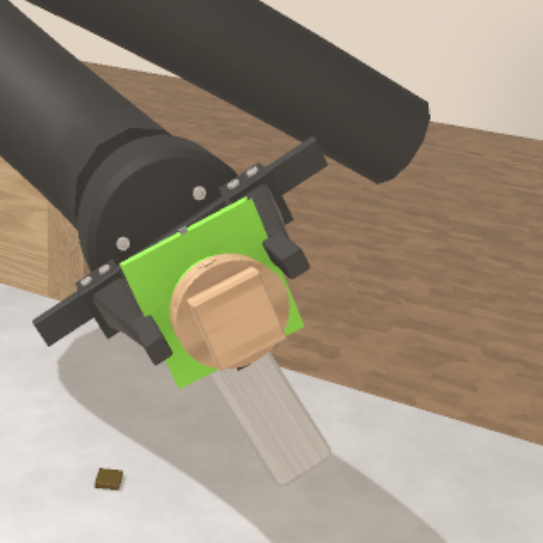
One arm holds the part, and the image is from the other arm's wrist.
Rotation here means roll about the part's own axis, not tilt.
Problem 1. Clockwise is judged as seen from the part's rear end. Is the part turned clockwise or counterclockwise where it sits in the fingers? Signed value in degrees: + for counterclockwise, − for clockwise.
5
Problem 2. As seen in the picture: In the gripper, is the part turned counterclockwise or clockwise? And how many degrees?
clockwise, 5 degrees
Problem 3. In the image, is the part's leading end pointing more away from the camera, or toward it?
toward
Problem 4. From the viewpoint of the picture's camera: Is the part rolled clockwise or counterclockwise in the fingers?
clockwise
